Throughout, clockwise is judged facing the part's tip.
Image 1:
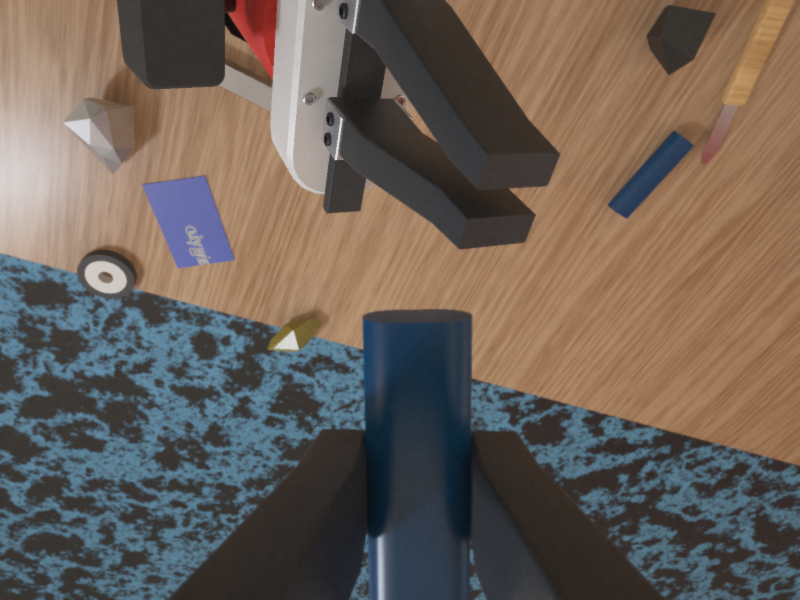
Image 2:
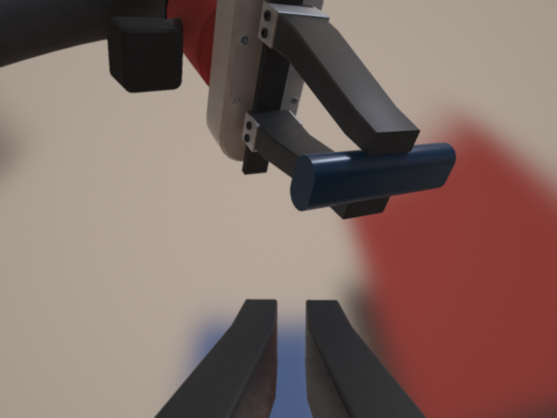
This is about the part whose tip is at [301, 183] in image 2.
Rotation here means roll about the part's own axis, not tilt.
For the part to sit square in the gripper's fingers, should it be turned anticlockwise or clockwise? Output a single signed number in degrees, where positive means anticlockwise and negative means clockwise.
-3
